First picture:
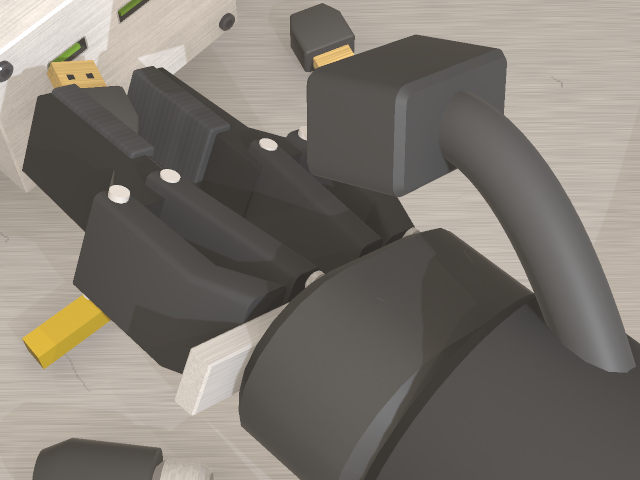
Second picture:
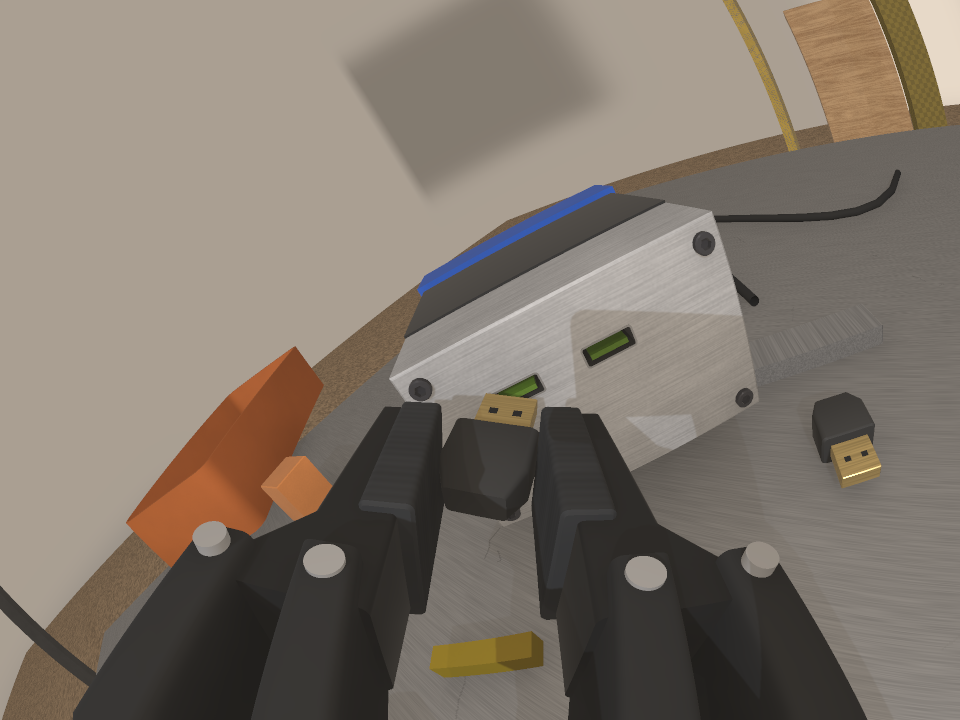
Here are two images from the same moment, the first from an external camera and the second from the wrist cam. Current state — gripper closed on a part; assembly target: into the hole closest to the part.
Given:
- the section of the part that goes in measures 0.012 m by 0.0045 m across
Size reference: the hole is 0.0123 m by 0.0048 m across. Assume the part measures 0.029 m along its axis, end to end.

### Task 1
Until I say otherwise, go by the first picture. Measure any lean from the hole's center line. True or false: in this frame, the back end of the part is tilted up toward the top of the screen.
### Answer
False
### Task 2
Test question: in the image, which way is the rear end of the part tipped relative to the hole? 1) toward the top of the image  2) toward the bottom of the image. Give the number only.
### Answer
2
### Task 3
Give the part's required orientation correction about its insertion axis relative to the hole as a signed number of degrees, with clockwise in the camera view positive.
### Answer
-27°
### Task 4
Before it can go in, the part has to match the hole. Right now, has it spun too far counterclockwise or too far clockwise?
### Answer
clockwise
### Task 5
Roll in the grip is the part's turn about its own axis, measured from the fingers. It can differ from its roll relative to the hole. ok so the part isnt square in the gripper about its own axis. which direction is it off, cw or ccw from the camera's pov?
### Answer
ccw
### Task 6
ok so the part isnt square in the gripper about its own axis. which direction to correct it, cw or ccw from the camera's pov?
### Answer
cw
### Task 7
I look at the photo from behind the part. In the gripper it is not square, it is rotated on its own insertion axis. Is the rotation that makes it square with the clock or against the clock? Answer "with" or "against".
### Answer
with
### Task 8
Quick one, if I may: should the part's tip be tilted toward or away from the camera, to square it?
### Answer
Toward
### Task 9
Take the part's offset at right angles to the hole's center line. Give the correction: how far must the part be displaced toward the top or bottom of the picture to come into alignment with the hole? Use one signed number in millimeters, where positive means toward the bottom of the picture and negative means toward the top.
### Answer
-1.7 mm
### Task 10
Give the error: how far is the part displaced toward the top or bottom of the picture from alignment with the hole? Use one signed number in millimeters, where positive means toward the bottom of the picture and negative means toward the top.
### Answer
+1.7 mm
